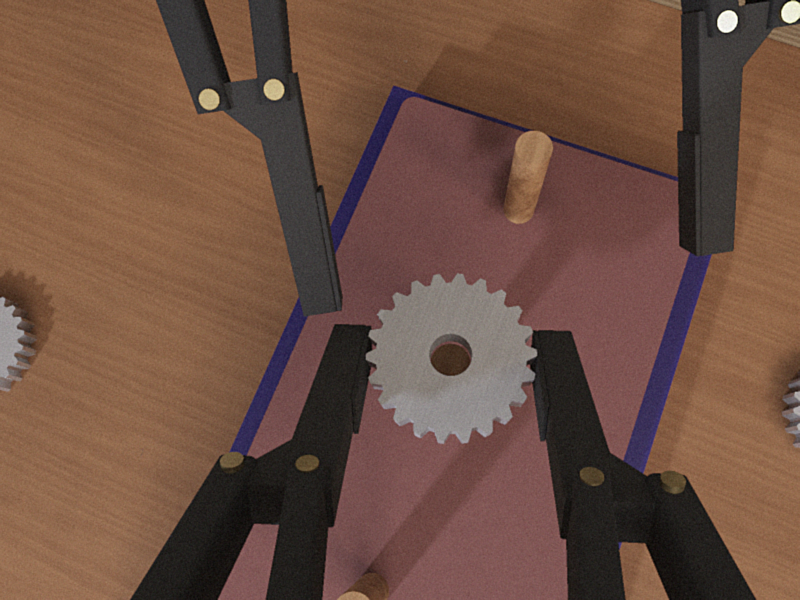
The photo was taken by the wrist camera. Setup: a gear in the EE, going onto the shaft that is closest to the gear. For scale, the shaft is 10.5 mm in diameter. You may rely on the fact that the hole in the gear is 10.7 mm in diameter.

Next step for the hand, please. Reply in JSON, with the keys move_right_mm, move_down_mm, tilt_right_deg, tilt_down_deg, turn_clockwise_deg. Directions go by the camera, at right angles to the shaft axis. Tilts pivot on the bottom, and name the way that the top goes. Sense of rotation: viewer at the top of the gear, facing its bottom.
{"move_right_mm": 0.0, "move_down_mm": 0.0, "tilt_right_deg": 0, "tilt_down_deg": 0, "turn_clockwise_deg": 0}

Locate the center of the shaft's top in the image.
x=450, y=363

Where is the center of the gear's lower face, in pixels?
x=450, y=361

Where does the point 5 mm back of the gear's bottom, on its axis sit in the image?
x=450, y=358

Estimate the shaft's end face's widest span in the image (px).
40

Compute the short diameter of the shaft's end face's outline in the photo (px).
39

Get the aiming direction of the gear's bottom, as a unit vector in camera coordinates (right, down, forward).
[0.06, 0.26, 0.96]

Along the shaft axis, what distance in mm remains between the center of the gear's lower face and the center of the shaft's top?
Unclear when looking along the axis: probably 0 to 10 mm. A look from the side would help.

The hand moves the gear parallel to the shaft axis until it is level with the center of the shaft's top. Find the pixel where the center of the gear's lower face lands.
x=450, y=363

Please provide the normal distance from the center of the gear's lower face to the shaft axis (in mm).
0.0
